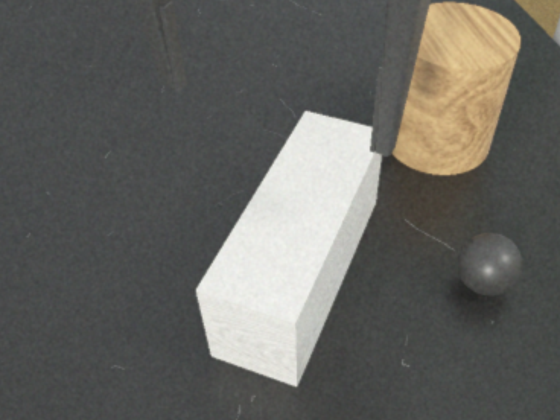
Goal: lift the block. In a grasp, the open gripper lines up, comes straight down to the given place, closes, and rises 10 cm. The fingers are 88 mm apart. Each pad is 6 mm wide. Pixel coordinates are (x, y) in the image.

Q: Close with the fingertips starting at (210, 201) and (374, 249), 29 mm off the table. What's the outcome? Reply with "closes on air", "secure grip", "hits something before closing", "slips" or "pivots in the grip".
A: secure grip
